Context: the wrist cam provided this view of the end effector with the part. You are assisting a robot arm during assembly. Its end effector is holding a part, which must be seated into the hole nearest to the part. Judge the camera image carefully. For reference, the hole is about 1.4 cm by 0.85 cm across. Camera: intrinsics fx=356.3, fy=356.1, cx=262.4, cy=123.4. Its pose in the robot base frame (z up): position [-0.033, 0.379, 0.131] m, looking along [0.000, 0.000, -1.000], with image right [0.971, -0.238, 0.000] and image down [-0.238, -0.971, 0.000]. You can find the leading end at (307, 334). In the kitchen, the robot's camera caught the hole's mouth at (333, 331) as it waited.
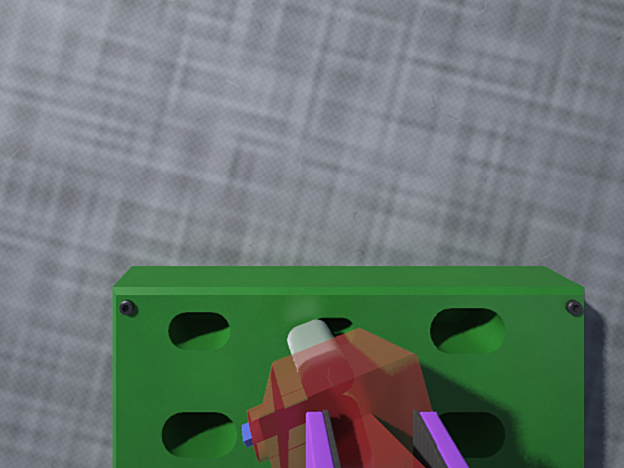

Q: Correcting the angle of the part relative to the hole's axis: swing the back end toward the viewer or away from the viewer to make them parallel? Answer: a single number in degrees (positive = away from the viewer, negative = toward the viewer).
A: -3
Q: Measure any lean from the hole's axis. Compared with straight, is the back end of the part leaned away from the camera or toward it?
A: Away from the camera
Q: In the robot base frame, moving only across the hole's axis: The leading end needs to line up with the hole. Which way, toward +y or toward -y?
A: -y
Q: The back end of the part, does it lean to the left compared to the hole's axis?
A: No
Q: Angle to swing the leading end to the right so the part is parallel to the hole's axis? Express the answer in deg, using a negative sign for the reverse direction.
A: 8
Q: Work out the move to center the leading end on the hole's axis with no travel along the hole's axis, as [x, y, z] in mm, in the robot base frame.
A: [8.1, -1.5, 0.0]
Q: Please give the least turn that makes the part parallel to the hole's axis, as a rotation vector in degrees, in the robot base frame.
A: [-3, -8, 0]
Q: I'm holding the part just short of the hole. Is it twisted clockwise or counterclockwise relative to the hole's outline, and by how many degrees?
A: Counterclockwise, 16 degrees.
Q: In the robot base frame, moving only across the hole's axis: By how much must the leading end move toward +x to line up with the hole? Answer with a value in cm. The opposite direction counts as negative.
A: 0.8
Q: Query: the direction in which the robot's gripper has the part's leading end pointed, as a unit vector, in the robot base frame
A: [-0.14, 0.05, -0.99]
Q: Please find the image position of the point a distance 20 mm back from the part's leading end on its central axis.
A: (328, 381)
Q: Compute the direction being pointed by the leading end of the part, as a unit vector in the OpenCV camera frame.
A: [-0.15, -0.01, 0.99]
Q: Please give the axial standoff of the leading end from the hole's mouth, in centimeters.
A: 0.1
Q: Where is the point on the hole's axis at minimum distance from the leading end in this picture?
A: (333, 333)
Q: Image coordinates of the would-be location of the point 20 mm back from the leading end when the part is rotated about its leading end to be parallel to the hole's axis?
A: (317, 381)
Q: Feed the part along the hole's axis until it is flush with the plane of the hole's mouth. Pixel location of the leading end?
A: (307, 332)
